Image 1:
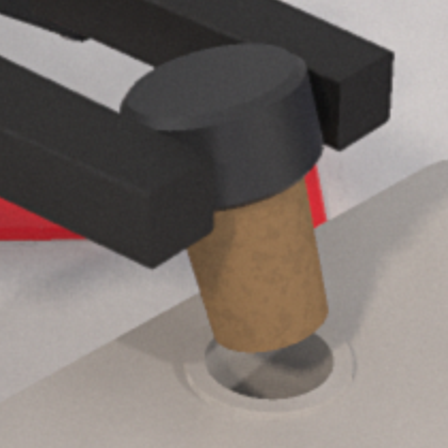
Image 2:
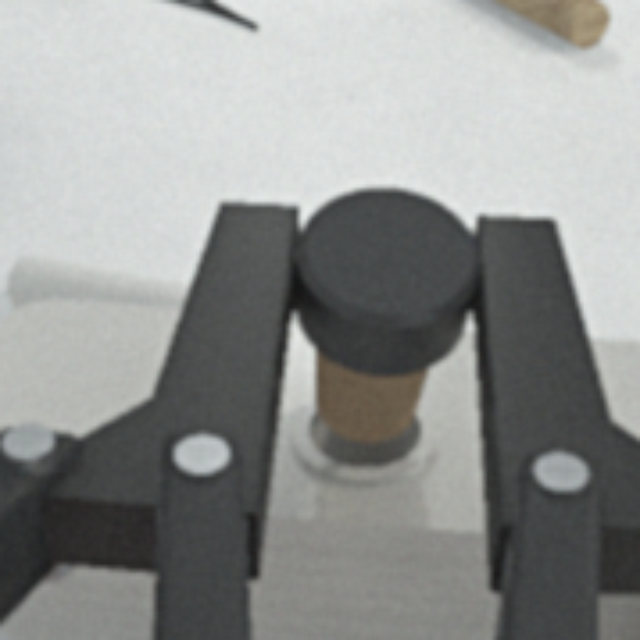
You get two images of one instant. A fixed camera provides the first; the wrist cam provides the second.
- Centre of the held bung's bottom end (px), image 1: (270, 320)
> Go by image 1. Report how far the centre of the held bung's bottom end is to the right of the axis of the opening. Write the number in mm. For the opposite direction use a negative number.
0
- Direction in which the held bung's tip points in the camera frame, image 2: [-0.09, 0.67, 0.73]
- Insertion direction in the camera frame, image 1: [-0.04, 0.86, 0.50]
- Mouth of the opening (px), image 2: (365, 428)
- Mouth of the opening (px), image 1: (269, 358)
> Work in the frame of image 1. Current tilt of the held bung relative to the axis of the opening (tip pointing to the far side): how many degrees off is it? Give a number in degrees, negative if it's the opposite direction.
-6
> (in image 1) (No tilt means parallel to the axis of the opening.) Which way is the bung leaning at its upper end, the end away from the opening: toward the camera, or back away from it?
Back away from it
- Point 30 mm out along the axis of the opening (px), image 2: (370, 236)
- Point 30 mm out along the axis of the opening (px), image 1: (279, 128)
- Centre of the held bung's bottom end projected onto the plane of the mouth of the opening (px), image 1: (268, 358)
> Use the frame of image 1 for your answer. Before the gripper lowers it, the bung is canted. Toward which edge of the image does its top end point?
Left
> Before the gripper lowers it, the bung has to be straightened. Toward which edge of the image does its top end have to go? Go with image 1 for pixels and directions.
Right
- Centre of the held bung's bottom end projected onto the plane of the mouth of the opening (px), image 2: (365, 428)
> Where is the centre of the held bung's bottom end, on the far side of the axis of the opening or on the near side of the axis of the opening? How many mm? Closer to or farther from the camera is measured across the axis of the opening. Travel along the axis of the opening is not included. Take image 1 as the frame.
0 mm
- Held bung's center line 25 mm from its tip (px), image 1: (220, 118)
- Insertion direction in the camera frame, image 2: [-0.02, 0.85, 0.53]
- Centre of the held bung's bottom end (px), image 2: (366, 398)
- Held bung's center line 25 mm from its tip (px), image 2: (386, 274)
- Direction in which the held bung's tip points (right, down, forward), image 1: [0.21, 0.89, 0.39]
